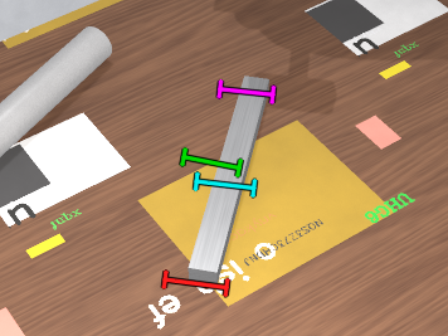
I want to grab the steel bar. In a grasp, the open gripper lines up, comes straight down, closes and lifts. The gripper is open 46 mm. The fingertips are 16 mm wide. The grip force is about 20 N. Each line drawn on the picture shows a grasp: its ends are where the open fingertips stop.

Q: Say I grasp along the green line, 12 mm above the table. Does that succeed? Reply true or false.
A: false
